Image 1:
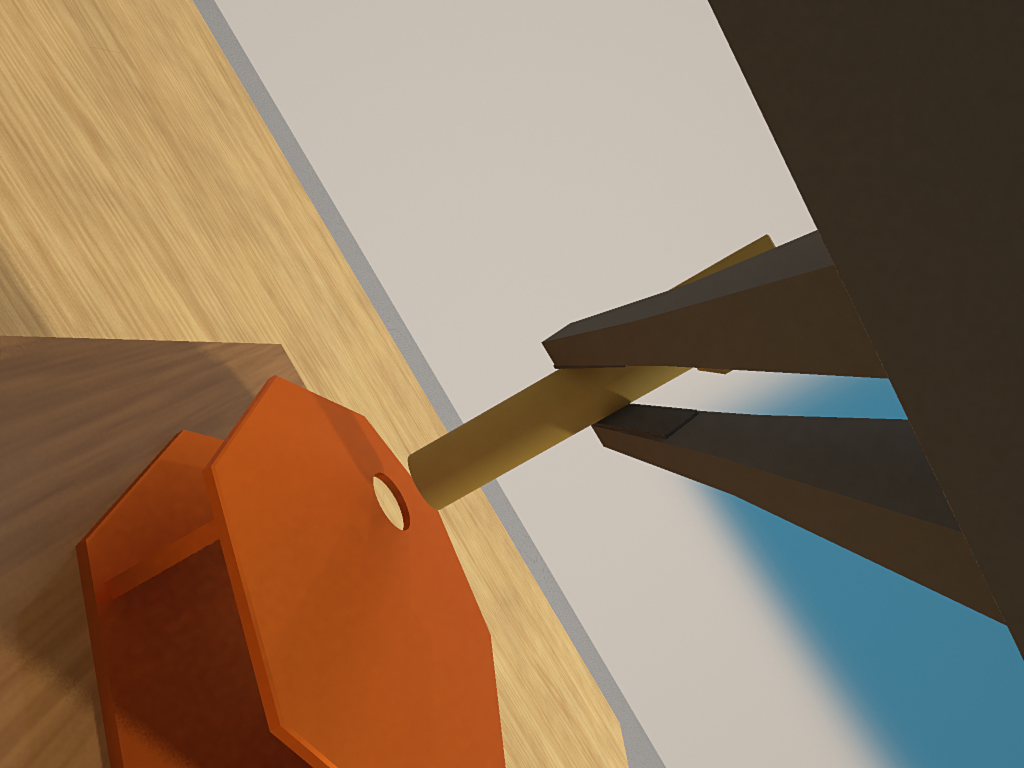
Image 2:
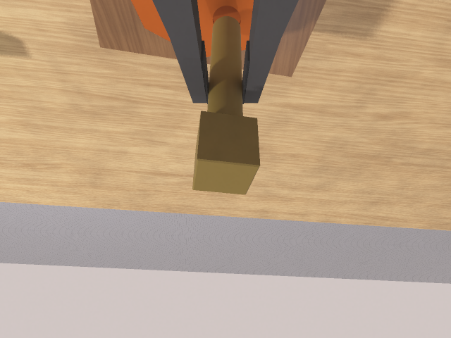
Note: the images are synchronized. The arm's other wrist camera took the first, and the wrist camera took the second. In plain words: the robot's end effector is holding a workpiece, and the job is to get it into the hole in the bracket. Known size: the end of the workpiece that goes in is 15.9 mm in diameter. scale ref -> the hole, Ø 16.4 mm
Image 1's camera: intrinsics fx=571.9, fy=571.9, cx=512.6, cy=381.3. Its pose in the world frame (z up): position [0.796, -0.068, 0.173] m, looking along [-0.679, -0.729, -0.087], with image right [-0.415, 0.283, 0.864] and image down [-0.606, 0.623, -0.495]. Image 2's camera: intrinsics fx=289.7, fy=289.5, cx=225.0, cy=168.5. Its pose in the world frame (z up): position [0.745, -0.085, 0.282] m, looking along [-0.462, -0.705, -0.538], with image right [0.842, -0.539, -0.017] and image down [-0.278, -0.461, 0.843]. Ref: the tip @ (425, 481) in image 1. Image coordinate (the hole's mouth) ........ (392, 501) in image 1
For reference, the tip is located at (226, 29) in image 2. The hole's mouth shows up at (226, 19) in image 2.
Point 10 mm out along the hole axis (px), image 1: (425, 482)
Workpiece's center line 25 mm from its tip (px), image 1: (510, 433)
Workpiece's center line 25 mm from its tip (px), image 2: (226, 58)
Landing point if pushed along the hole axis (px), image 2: (226, 19)
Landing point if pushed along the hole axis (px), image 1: (392, 500)
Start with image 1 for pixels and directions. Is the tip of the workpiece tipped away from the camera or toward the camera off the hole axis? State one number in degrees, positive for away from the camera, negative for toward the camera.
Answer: 0
